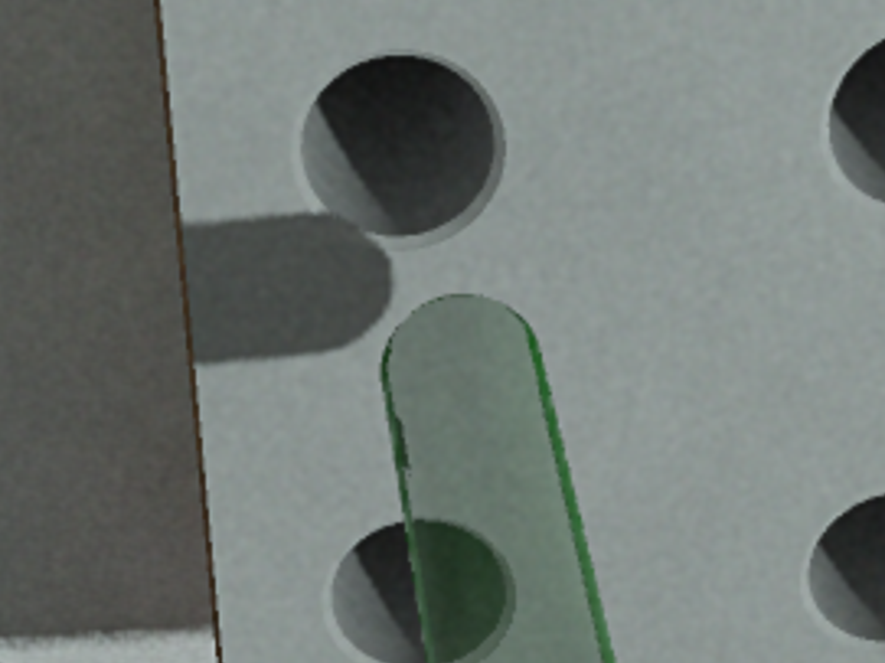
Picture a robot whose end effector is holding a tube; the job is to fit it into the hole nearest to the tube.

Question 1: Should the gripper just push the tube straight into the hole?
Not yet. Swing the tube's rear end 2 deg to the left, pivoting on its leading end. Shift the tube 2.1 mm to the left and 7.3 mm toward the viewer. Then slide it straight in.

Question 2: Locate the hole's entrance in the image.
[398, 152]

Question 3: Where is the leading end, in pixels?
[459, 360]

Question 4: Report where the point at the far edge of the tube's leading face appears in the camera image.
[465, 423]

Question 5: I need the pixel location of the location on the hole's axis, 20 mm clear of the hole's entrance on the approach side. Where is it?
[415, 332]

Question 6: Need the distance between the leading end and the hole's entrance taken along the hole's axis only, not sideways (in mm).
9.9 mm

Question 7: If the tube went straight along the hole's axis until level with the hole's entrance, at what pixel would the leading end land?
[449, 271]

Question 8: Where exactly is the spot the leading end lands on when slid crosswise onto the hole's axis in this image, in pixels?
[406, 237]
